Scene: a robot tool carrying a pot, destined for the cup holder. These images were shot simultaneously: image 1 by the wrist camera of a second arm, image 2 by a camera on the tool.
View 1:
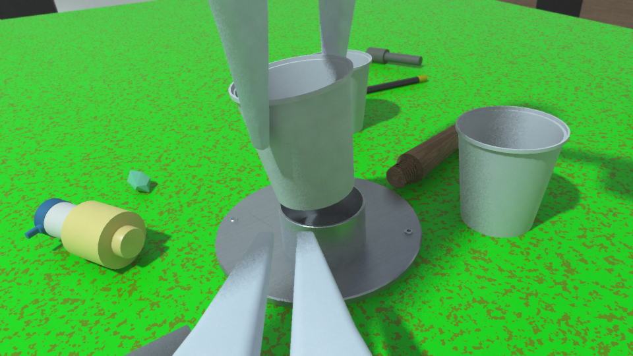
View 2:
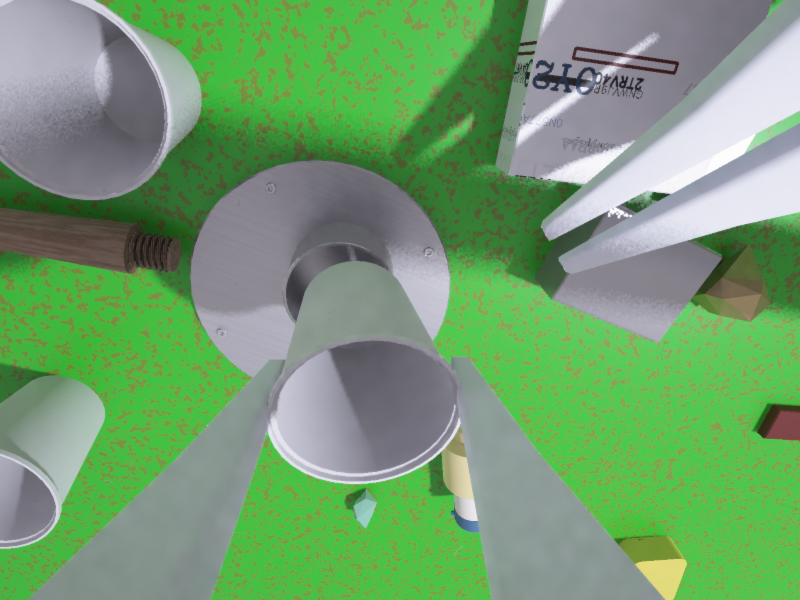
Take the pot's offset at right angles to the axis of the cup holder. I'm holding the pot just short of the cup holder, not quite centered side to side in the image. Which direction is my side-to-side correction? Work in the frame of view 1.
Rightward.

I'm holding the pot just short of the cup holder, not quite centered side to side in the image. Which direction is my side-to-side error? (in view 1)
Leftward.

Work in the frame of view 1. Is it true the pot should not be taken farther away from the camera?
No

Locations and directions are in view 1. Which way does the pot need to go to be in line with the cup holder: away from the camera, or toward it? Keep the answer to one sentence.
It needs to go away from the camera.

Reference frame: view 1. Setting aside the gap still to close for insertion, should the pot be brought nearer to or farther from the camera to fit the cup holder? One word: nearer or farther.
farther

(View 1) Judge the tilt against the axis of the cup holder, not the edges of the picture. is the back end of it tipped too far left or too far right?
left

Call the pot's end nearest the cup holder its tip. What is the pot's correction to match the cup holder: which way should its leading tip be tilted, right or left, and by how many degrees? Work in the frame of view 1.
Left, 7 degrees
